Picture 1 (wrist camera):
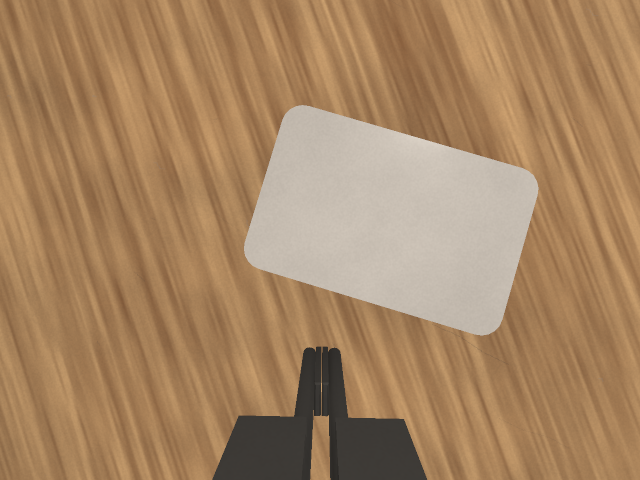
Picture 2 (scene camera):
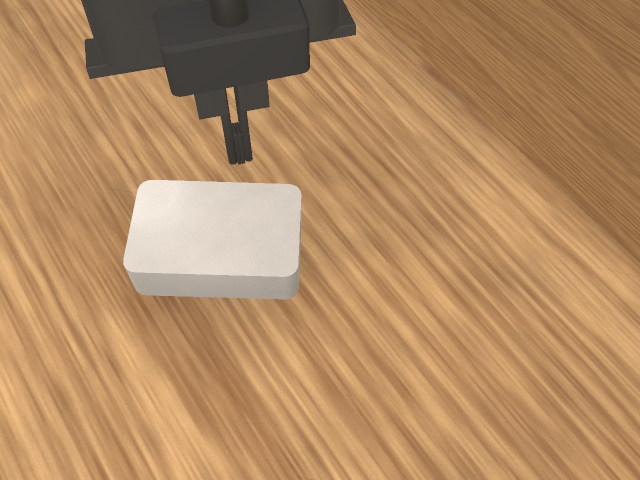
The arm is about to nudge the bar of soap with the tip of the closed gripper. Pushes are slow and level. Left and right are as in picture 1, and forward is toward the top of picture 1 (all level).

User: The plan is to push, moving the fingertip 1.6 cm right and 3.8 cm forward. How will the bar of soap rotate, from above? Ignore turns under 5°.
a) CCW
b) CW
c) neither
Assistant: c

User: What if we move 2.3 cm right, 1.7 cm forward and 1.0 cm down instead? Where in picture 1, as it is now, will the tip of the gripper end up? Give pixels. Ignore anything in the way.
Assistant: (381, 304)

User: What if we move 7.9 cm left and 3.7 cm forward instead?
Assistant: (99, 253)
